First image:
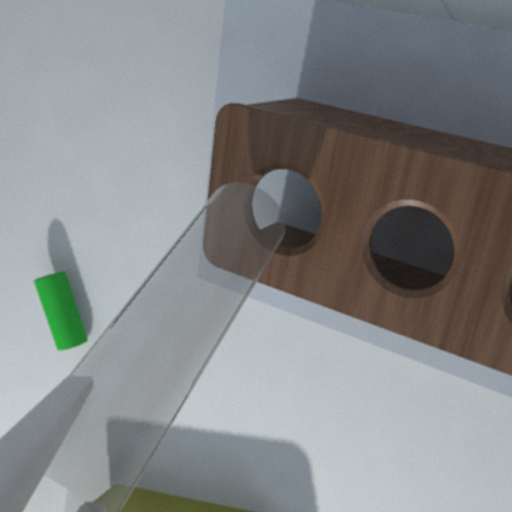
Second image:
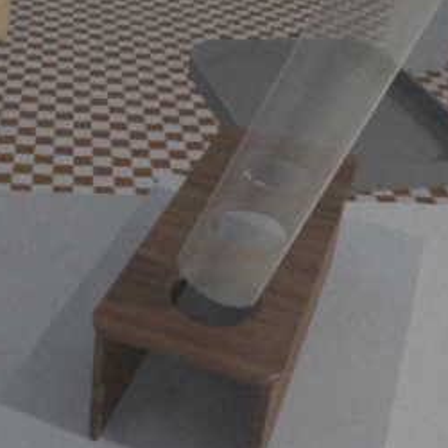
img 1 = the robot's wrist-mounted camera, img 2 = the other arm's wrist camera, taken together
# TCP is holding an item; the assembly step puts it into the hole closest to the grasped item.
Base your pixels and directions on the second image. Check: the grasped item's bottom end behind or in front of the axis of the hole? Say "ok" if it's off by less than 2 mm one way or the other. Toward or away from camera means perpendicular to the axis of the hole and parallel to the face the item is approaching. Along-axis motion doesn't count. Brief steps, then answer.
The second image: leading end at (215, 280), hole at (212, 294)
The first image: leading end at (247, 216), hole at (283, 210)
Let g be the gap along the axis, d the offset away from the second image's camera, and s the offset to the right in the second image
s ≈ 0.3 mm
In the second image it looks 4.2 mm out along the axis: 0.8 g + 0.6 d = 4.2
In the first image it looks 11.1 mm out along the axis: 0.52 g - 0.78 d + 0.35 s = 11.1
Solving: g = 10.5 mm, d = -7.1 mm
So: in front
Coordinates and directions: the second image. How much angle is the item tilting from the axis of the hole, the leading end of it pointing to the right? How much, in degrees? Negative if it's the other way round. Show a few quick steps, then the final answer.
Leading end at (215, 280)
50 mm back along its center line: (299, 138)
If it were straight, that would be at (237, 129)
The difference has a component of 62.9 px to the right
At about 3.78 px/mm, that's 62.9 / 3.78 = 16.6 mm
Its back end leans asin(16.6 / 50) = 19° that way, so its leading end points to the left
So: -19
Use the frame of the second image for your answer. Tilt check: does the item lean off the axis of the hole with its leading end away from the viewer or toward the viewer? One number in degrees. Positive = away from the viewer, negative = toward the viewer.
-8
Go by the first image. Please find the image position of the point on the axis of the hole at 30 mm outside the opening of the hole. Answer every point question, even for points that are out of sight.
(233, 231)
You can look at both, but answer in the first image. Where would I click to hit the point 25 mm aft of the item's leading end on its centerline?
(216, 262)
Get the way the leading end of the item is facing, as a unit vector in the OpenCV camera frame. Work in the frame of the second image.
[-0.41, 0.81, 0.42]
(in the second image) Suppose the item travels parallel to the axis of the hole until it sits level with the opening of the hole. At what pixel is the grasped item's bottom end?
(211, 308)
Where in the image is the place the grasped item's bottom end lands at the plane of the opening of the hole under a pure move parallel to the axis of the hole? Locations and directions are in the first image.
(264, 210)
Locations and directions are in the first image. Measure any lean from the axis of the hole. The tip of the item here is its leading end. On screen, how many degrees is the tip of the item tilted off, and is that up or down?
21°, up
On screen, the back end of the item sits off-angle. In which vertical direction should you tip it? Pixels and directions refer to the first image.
Up
